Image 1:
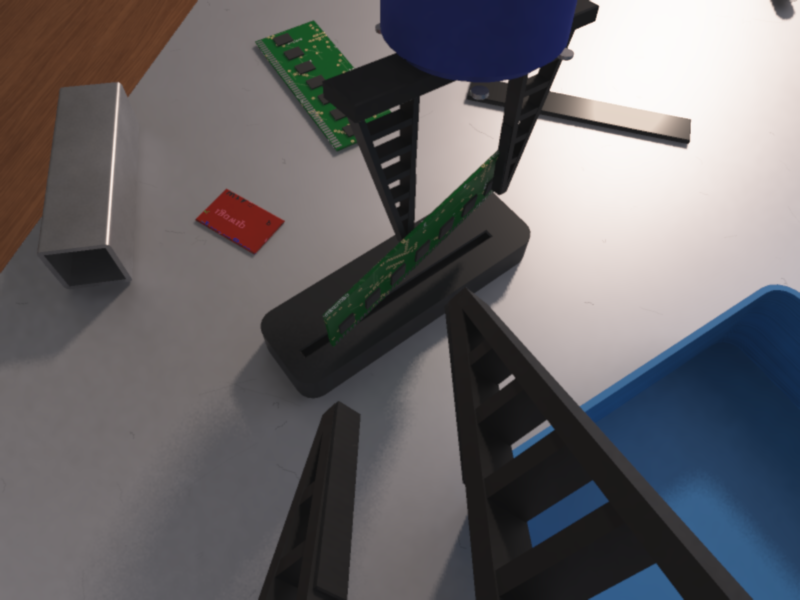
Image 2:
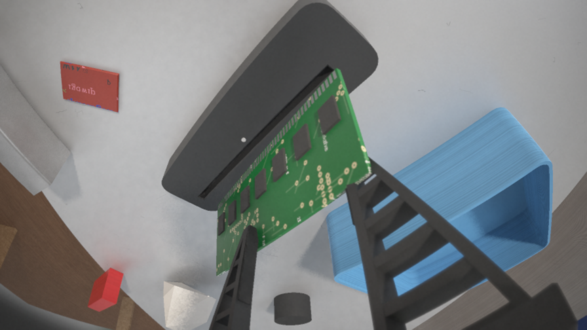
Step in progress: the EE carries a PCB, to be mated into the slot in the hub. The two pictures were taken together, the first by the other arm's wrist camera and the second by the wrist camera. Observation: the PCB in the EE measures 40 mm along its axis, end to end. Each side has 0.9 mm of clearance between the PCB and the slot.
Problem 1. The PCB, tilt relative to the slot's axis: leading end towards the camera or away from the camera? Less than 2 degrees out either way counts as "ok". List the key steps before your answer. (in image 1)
Leading end at (417, 263)
30 mm back along its center line: (422, 233)
If it were straight, that would be at (421, 219)
The difference has a component of 12.5 px towards the camera
At about 2.14 px/mm, that's 12.5 / 2.14 = 5.8 mm
Its back end leans asin(5.8 / 30) = 11° that way, so its leading end points away from the camera
Answer: away
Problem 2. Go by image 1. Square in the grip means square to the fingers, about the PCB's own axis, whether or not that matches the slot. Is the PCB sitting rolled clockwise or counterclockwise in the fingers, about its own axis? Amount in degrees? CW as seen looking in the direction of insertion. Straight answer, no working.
counterclockwise, 11 degrees
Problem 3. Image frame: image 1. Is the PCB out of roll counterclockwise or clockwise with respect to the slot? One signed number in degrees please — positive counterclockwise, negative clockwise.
9
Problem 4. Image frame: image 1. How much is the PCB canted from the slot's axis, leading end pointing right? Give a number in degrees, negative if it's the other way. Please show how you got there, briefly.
Leading end at (417, 263)
30 mm back along its center line: (422, 233)
If it were straight, that would be at (421, 219)
The difference has a component of 1.9 px right
At about 2.66 px/mm, that's 1.9 / 2.66 = 0.7 mm
Its back end leans asin(0.7 / 30) = 1° that way, so its leading end points left
Answer: -1
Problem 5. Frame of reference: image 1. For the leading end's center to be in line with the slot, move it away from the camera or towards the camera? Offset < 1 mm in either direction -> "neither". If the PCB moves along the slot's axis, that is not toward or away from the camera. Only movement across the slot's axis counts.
towards
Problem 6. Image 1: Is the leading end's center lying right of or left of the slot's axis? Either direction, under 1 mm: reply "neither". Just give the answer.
right
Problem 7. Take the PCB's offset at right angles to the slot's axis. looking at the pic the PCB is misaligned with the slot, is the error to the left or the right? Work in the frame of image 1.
to the right
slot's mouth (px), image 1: (401, 290)
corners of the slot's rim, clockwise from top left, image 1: (302, 349), (484, 232), (489, 237), (307, 355)
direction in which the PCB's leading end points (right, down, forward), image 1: [-0.03, 0.32, 0.95]
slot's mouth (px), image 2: (252, 144)
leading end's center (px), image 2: (262, 154)
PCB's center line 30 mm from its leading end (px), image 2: (264, 220)
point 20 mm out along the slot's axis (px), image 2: (249, 175)
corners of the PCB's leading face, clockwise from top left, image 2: (331, 73), (335, 75), (222, 202), (219, 202)
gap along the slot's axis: 13.7 mm
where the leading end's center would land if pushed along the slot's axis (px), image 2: (263, 134)
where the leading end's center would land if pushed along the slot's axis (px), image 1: (415, 280)
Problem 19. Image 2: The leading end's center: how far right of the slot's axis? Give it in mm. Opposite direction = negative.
4.5
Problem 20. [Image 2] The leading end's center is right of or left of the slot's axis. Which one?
right
